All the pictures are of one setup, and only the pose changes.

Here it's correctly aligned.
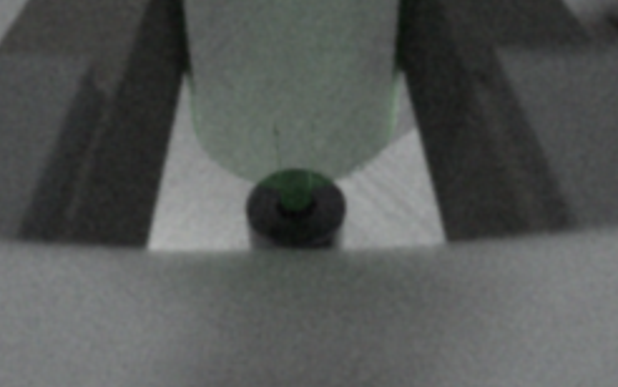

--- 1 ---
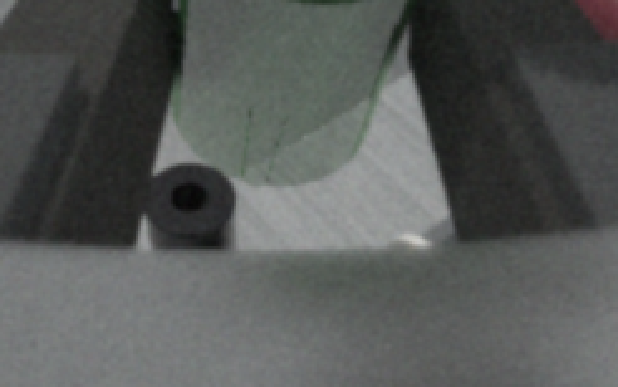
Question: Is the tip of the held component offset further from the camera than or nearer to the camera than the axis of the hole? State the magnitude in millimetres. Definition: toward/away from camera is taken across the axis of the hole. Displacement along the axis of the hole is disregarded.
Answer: nearer, 2.0 mm

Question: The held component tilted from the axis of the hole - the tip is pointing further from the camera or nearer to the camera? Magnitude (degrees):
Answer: further, 6°

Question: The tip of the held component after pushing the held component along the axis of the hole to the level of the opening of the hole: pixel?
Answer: (255, 207)

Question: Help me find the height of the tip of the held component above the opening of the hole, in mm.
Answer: 6.9 mm
